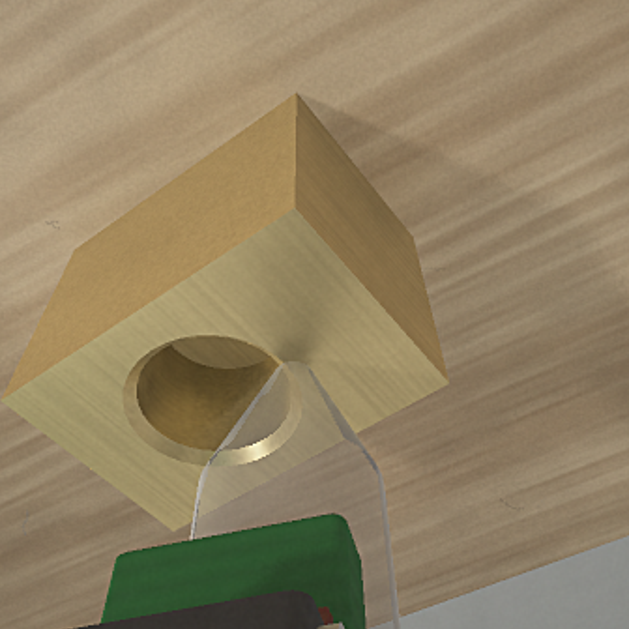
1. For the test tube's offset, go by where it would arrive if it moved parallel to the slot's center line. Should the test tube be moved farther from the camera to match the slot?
Yes

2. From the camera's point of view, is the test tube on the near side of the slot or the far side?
The near side.

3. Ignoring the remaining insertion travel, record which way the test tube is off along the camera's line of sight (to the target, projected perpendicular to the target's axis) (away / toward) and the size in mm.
Toward, 10.5 mm

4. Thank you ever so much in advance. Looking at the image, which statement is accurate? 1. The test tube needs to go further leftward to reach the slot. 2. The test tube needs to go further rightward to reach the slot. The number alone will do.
1
